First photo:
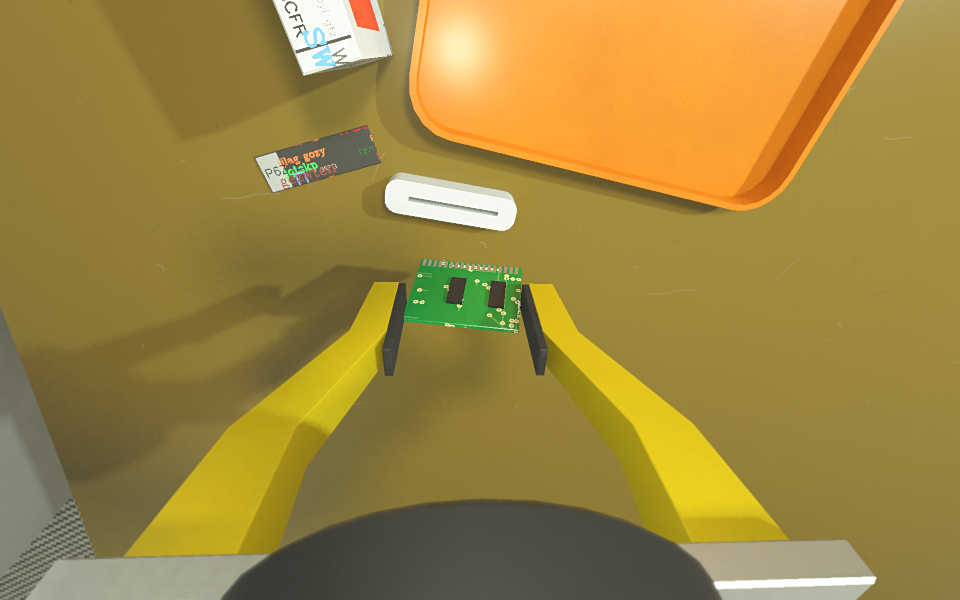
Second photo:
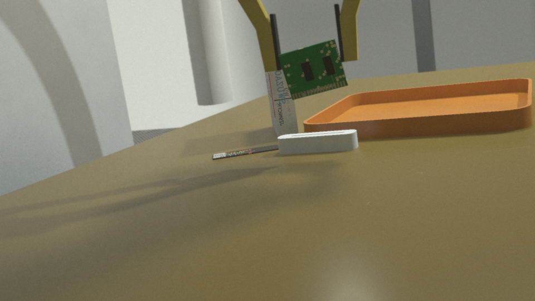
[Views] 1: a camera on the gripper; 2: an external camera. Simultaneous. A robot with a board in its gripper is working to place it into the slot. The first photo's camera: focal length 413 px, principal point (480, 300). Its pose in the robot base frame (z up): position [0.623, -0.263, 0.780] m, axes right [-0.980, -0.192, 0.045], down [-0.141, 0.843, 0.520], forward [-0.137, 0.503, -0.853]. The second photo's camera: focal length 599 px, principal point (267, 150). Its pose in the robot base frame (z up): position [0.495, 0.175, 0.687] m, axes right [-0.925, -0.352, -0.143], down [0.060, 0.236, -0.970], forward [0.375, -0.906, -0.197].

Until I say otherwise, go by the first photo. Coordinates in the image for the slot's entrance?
(453, 206)

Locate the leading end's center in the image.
(471, 264)

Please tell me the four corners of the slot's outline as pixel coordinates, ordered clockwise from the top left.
(408, 196), (498, 212), (497, 216), (407, 201)

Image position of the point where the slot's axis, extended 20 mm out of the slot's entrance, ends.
(453, 224)

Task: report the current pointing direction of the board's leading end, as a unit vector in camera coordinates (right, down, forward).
[0.11, -0.69, 0.72]

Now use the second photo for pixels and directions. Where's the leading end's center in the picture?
(320, 92)

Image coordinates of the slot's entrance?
(317, 134)

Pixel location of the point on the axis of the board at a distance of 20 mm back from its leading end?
(311, 63)

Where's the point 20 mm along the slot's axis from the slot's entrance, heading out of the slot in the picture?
(313, 105)

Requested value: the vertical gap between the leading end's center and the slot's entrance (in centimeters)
2.9

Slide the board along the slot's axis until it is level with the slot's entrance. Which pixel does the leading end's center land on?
(325, 136)

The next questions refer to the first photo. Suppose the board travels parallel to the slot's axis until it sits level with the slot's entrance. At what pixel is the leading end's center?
(469, 234)

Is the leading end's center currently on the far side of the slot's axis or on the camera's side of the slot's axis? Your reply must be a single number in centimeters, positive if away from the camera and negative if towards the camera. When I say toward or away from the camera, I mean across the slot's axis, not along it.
1.2

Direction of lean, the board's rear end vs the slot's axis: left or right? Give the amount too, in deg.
9° left

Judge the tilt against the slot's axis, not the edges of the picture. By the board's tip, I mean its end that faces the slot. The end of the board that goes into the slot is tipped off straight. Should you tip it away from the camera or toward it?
away

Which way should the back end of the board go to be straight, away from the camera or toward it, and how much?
Toward the camera, 12 degrees.

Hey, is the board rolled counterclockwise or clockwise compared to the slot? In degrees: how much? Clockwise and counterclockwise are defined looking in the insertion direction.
9° counterclockwise

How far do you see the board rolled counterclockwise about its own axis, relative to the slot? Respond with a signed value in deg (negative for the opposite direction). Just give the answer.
9

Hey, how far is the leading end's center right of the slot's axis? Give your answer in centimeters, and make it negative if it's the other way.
0.7

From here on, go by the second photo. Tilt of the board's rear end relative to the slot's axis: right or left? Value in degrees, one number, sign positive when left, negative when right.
10

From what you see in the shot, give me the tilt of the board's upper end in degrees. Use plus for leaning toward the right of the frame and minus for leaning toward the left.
-10°
